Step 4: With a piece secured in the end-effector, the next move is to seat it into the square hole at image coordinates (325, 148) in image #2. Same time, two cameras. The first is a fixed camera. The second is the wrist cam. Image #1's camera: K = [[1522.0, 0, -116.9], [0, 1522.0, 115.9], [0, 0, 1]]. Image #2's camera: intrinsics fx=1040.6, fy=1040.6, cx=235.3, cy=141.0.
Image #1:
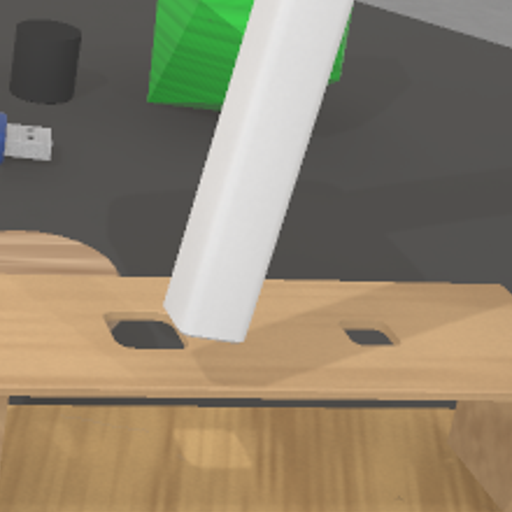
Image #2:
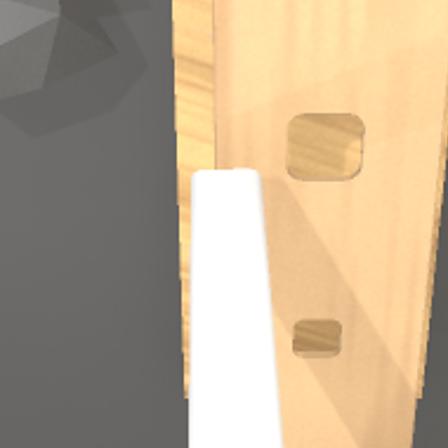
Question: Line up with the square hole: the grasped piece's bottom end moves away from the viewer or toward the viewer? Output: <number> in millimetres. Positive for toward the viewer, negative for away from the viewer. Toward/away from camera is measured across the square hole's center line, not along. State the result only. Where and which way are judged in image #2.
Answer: +2

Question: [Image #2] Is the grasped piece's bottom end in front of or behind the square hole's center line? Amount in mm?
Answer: Behind, 2 mm
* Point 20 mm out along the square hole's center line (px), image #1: (164, 216)
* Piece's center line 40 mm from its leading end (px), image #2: (233, 399)
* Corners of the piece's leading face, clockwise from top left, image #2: (194, 170), (258, 169), (257, 219), (195, 220)
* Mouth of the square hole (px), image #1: (146, 329)
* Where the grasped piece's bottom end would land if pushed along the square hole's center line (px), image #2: (226, 164)
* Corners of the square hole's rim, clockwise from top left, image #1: (100, 310), (171, 311), (193, 348), (119, 347)
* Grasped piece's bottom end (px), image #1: (202, 324)
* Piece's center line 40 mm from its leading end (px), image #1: (280, 73)

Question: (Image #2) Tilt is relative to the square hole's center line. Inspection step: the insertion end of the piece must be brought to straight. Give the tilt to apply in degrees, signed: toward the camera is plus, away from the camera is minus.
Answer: -8°

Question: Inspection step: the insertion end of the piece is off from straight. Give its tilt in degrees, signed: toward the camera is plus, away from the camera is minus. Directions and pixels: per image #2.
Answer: 8°

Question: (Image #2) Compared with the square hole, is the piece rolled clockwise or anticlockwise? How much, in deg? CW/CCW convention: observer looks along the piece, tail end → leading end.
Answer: 0°
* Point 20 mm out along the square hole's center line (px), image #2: (335, 214)
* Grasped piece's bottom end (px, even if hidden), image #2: (226, 195)
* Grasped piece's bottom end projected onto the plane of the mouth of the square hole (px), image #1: (192, 381)

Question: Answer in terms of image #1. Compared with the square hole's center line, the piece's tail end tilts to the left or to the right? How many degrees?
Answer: Right, 7°

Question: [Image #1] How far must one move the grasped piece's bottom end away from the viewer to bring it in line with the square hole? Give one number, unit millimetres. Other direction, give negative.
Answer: +14

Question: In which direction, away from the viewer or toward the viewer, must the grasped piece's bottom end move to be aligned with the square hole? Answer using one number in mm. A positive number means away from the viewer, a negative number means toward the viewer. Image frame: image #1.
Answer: +14
